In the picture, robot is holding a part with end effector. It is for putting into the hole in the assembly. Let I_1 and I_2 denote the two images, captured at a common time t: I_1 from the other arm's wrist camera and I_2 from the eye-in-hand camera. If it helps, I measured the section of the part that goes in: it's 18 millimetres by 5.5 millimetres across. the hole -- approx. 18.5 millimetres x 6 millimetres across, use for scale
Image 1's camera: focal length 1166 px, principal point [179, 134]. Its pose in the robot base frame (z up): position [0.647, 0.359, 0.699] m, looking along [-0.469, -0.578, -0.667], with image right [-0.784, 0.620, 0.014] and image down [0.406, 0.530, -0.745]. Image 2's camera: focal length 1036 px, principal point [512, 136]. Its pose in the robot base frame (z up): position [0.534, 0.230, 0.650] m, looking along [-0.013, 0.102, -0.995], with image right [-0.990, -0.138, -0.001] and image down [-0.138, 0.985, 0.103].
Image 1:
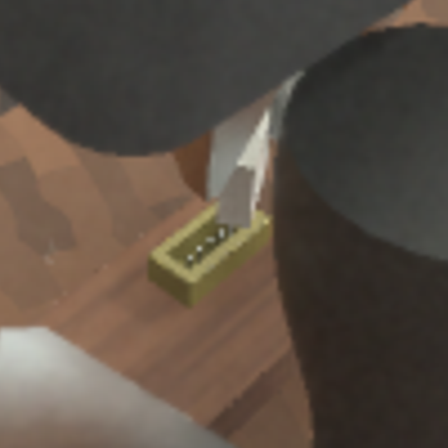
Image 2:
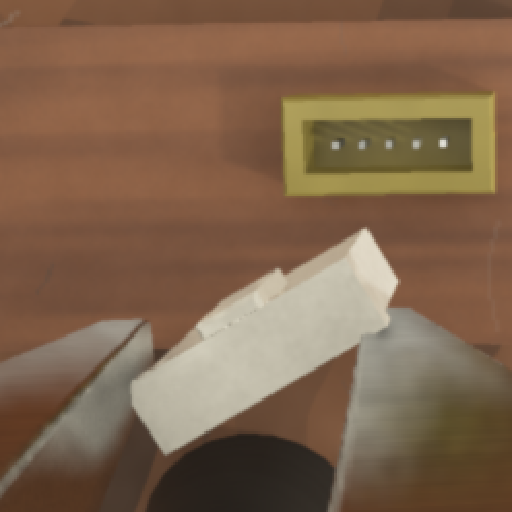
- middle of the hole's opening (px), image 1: [210, 235]
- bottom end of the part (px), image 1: [243, 189]
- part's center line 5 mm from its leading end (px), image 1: [244, 167]
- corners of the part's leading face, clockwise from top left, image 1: [237, 151], [268, 156], [249, 230], [216, 224]
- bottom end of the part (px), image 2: [295, 304]
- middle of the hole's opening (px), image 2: [387, 146]
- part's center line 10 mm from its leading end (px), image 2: [268, 338]
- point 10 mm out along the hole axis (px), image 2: [375, 157]
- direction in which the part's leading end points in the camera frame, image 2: [0.00, -0.10, 0.99]
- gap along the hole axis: 23.9 mm
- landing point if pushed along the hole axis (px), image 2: [340, 247]
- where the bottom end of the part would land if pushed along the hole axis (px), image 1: [236, 283]

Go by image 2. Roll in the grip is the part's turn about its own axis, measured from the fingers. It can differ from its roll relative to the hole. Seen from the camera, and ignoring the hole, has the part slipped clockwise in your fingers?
No

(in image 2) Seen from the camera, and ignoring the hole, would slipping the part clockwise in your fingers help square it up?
Yes

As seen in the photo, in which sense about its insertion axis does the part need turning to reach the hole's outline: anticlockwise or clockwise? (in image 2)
clockwise

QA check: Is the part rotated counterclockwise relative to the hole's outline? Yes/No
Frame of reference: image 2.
Yes

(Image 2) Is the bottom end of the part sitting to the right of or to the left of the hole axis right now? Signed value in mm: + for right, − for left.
-5.4

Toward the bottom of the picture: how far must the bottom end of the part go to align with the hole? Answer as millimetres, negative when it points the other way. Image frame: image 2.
-11.4

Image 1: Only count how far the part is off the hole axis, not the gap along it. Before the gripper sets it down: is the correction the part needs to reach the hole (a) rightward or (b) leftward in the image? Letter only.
b
